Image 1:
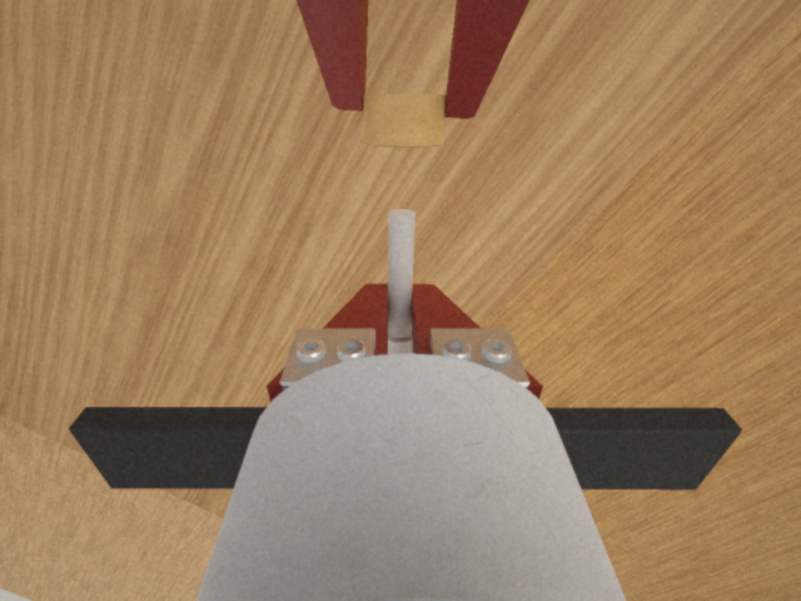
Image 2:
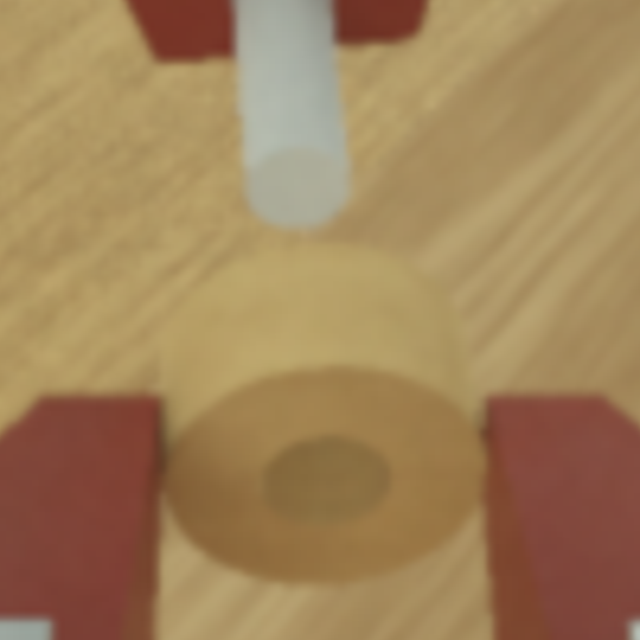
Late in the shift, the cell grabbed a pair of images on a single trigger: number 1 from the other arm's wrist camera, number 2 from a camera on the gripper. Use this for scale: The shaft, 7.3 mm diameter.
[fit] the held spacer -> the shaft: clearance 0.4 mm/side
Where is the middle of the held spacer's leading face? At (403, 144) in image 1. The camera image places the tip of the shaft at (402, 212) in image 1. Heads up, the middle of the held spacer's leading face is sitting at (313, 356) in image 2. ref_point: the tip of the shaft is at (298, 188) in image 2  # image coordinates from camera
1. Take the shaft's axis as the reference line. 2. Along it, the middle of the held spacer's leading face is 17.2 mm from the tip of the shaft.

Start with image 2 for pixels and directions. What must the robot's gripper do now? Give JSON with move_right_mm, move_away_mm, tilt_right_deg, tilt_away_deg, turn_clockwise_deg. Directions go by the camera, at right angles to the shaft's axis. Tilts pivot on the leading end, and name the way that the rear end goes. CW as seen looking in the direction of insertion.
{"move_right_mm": 0.0, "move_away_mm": 0.2, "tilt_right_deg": 0, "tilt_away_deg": 0, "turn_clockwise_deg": 0}
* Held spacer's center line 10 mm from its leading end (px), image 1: (404, 99)
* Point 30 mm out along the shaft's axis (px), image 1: (405, 86)
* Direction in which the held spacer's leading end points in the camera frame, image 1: [-0.01, 0.89, 0.45]
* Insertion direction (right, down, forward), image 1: [-0.01, 0.89, 0.45]
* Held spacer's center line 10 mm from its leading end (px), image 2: (324, 470)
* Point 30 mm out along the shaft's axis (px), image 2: (326, 506)
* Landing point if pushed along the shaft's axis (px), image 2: (298, 185)
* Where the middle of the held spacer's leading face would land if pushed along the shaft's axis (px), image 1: (401, 212)
